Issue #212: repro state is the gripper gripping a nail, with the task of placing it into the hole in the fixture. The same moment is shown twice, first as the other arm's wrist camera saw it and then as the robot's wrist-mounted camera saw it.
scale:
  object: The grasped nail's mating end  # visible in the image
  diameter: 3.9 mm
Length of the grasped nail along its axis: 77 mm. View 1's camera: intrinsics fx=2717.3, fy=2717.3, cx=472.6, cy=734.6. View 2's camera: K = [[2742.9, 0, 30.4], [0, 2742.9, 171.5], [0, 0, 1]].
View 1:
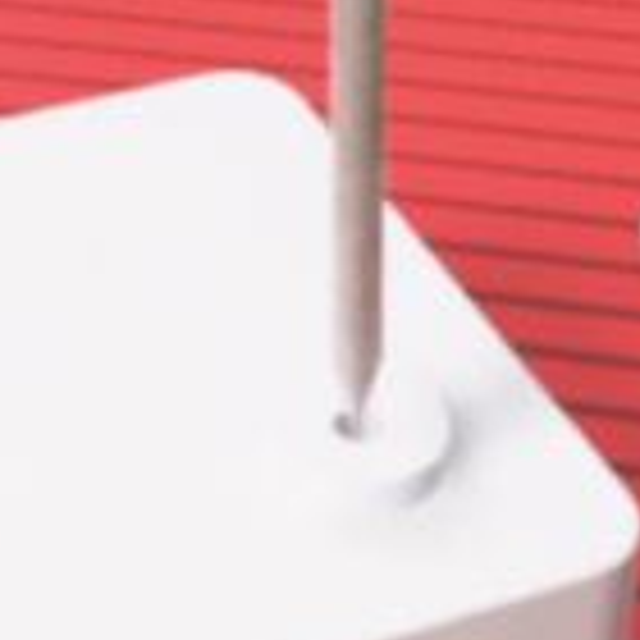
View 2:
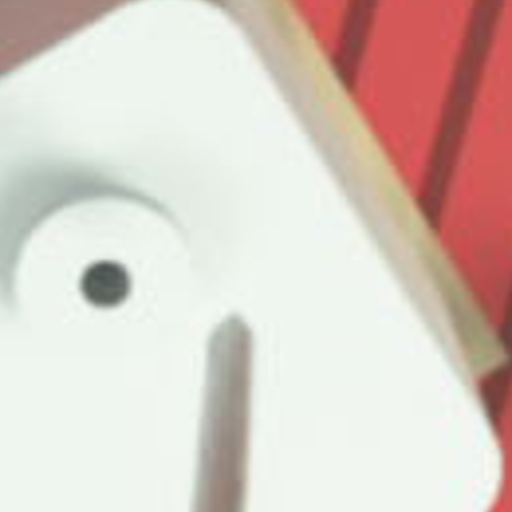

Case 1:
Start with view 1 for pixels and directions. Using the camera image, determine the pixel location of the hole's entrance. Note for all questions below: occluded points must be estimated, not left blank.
[358, 425]
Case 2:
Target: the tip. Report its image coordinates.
[356, 423]
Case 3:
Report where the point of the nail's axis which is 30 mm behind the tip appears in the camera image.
[358, 62]
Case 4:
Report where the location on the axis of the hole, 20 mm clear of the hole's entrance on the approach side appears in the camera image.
[366, 220]
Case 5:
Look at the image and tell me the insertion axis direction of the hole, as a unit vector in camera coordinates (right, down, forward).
[-0.06, 0.70, 0.71]
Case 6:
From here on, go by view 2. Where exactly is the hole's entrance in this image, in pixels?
[105, 284]
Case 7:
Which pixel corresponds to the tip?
[234, 313]
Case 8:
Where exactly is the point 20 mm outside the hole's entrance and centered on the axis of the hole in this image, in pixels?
[109, 377]
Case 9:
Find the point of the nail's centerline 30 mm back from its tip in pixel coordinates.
[221, 482]
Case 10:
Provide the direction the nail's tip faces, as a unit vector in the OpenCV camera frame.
[0.10, -0.34, 0.94]
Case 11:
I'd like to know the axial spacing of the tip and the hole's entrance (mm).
8.3 mm
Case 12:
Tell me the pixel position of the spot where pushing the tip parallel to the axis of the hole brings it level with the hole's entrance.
[228, 277]
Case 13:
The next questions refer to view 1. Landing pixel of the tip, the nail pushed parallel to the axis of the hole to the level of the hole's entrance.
[353, 505]
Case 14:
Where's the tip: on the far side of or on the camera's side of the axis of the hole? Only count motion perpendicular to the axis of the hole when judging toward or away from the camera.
Camera's side
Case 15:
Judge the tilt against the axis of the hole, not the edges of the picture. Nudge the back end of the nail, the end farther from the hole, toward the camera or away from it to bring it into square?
Toward the camera
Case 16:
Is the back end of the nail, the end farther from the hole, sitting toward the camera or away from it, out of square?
Away from it
